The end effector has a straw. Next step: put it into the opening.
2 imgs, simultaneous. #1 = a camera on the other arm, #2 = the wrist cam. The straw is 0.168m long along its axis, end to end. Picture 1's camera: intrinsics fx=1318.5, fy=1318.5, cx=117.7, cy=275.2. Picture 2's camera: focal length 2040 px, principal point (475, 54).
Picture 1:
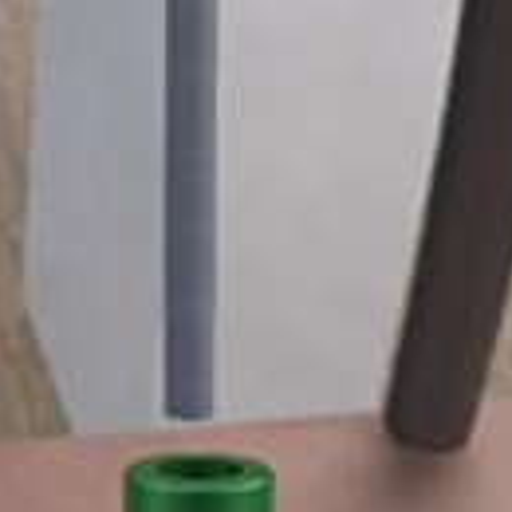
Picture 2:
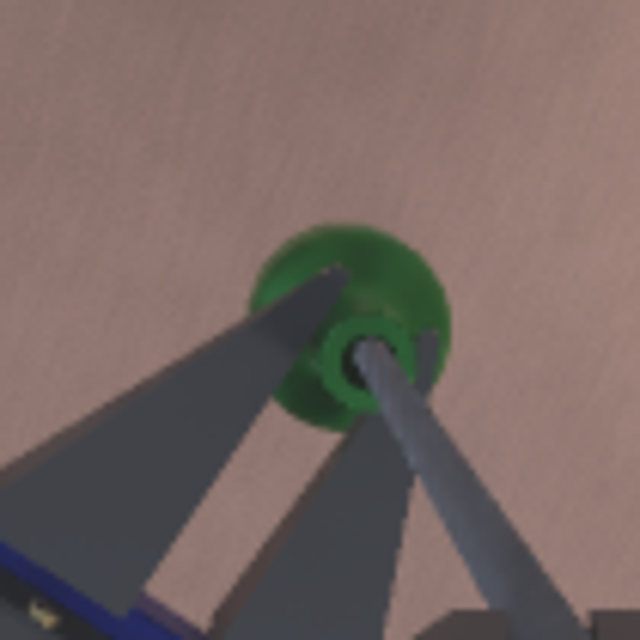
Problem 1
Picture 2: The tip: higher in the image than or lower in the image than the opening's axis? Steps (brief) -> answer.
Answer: Tip at (371, 355), opening at (369, 362)
Gap along the axis ≈ 4.6 mm
Pushed straight in, it lands at (369, 351)
Its miss has a component of 11.0 px toward the top of the picture
Scale that way ≈ 7.13 px/mm
Offset = 11.0 / 7.13 = 1.5 mm
Answer: Higher
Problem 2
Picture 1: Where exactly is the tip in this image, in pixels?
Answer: (188, 415)
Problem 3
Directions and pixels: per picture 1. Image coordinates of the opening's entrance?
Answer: (198, 468)
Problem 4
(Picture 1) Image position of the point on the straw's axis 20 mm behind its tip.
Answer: (190, 195)
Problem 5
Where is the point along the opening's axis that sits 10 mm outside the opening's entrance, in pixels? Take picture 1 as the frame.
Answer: (199, 359)
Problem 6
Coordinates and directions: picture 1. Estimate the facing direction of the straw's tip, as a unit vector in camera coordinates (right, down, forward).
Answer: [0.00, 1.00, 0.10]
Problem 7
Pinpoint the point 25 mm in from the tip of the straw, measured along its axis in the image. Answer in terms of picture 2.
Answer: (385, 377)
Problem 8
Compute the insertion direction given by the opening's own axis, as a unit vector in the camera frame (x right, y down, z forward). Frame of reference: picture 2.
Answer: [-0.12, 0.03, 0.99]
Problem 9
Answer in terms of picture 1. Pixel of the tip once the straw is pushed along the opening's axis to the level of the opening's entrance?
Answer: (188, 465)
